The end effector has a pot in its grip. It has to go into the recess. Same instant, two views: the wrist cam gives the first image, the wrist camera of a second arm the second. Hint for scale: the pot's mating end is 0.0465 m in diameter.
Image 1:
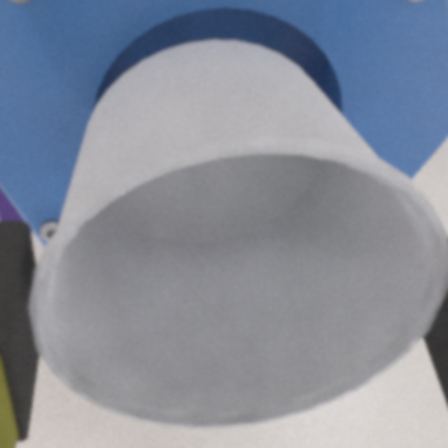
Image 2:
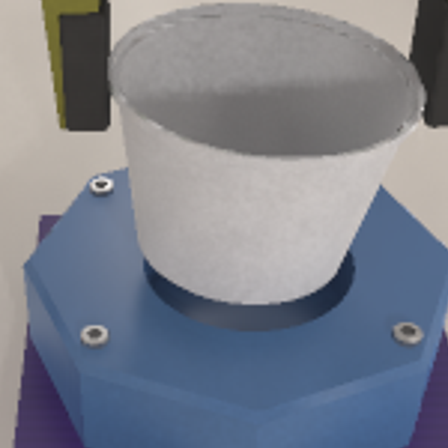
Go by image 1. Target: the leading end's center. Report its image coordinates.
(206, 154)
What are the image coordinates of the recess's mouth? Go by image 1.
(216, 128)
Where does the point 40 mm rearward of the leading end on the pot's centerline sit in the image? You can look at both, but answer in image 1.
(238, 313)
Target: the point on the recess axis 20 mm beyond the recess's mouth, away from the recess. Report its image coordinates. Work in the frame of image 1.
(223, 193)
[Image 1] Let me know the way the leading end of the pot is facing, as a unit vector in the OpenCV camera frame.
[-0.07, -0.74, 0.67]
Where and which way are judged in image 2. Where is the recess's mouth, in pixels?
(247, 260)
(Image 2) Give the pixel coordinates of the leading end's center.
(239, 237)
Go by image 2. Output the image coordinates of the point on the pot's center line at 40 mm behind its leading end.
(264, 77)
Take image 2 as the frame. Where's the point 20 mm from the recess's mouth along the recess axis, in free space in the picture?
(253, 188)
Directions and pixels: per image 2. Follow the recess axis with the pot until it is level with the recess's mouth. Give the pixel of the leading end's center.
(238, 262)
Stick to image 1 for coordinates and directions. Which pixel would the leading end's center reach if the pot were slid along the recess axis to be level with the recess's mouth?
(204, 131)
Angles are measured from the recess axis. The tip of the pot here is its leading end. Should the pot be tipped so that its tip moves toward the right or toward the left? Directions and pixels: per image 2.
Its tip should move toward the right.
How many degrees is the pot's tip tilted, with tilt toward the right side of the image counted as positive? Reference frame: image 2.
-4°
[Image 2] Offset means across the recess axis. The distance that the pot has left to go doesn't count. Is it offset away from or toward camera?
Toward
